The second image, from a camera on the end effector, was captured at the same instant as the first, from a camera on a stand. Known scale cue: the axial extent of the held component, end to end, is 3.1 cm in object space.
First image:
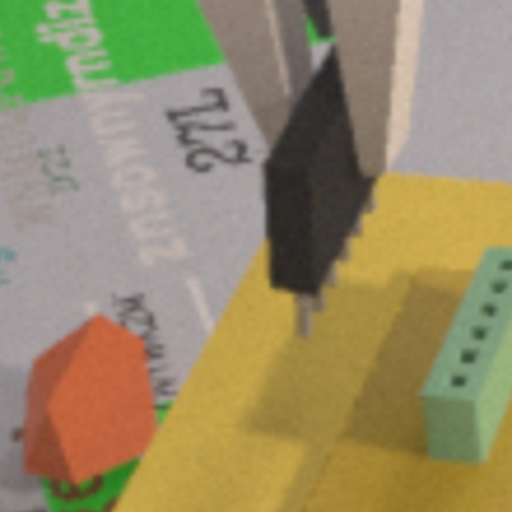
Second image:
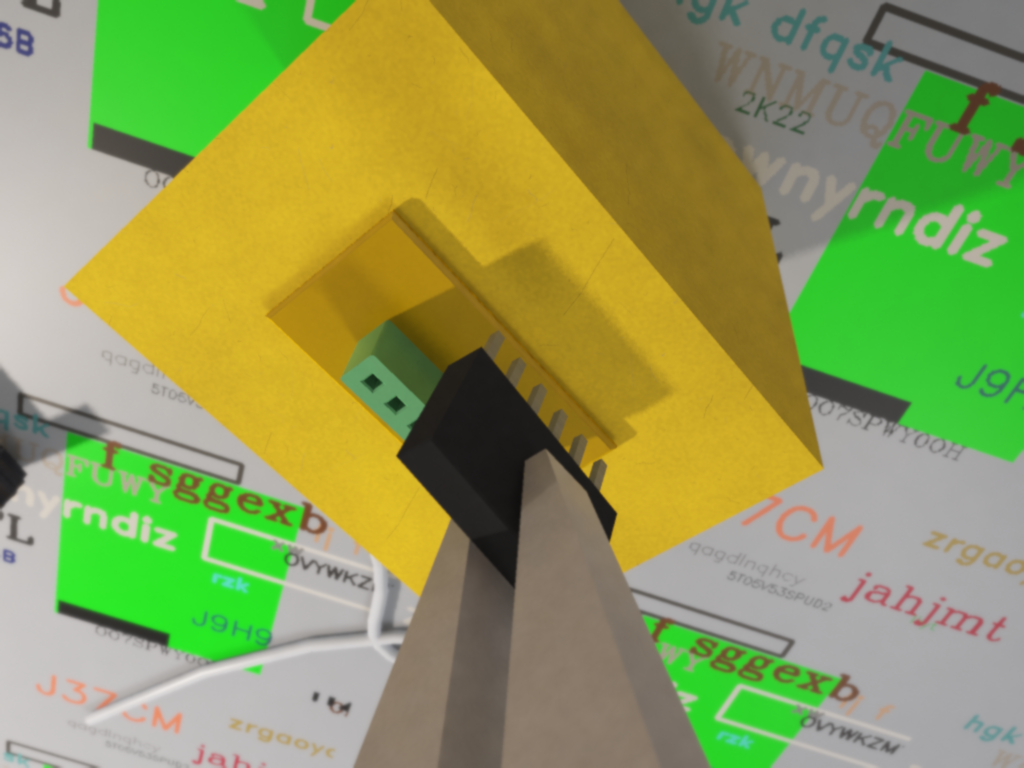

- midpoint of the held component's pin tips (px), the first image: (337, 270)
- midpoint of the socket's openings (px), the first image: (482, 320)
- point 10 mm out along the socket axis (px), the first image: (475, 258)
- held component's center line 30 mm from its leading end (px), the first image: (329, 94)
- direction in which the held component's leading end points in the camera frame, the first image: [-0.12, 0.75, 0.65]
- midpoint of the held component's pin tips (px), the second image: (550, 401)
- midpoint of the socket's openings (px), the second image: (430, 437)
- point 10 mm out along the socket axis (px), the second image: (417, 478)
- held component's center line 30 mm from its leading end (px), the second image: (496, 538)
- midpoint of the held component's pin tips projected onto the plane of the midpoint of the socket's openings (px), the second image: (551, 392)
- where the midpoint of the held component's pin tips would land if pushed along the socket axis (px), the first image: (339, 284)
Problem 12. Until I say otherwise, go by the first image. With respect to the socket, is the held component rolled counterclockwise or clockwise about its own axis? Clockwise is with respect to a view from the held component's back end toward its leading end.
clockwise
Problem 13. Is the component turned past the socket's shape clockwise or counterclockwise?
clockwise
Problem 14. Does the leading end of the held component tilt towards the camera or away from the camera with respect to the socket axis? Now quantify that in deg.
away, 7°
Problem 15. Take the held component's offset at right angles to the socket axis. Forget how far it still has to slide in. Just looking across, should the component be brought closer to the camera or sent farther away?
closer
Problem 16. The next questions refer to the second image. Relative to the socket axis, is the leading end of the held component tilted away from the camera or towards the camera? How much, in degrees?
towards, 2°
